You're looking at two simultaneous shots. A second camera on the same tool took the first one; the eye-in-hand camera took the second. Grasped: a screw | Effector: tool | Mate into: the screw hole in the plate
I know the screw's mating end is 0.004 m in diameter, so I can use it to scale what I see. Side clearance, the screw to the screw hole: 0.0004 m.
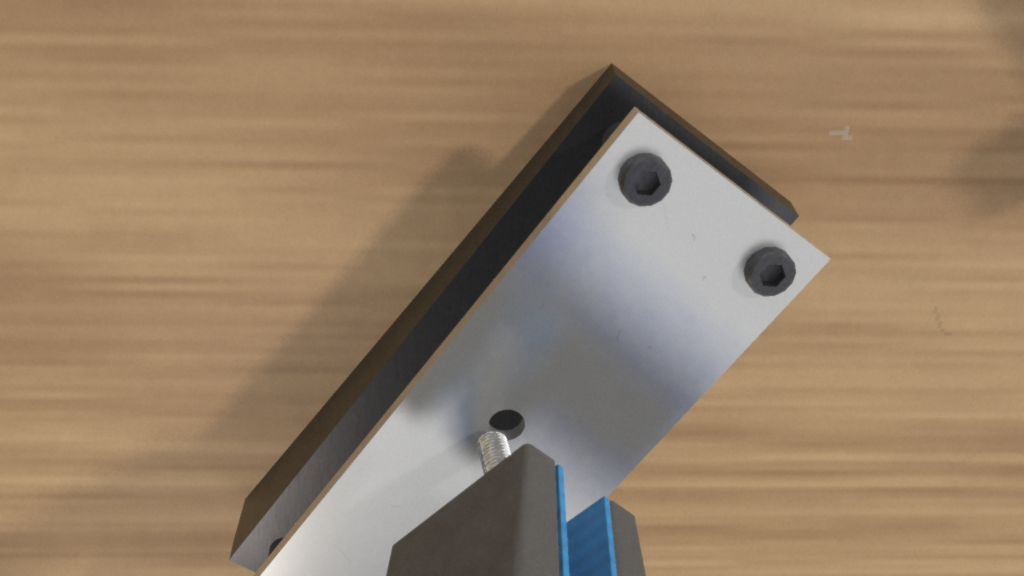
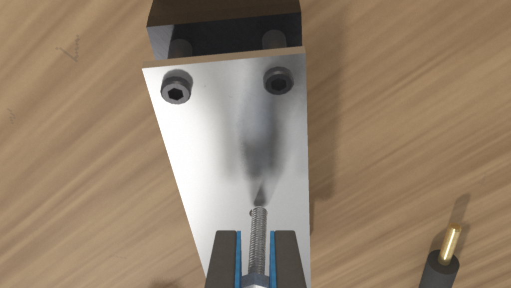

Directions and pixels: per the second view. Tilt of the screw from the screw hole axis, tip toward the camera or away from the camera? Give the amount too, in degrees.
Toward, 1.4°

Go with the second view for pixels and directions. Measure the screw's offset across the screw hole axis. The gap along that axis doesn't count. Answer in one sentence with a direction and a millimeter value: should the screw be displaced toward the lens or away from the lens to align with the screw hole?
It should be displaced 2.6 mm away from the lens.

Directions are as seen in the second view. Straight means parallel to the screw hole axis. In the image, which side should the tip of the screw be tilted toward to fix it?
Left
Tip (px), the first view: x=492, y=443
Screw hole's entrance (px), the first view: x=506, y=425
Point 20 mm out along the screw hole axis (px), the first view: x=522, y=526
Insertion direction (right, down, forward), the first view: [-0.09, -0.44, 0.89]
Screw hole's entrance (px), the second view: x=258, y=213
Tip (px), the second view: x=259, y=210
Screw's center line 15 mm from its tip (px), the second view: x=256, y=263
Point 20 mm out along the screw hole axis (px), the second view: x=262, y=283
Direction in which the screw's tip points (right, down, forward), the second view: [0.05, -0.73, 0.68]
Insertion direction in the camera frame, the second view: [-0.04, -0.71, 0.70]
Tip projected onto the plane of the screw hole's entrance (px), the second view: x=259, y=206
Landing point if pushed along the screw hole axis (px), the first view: x=491, y=437
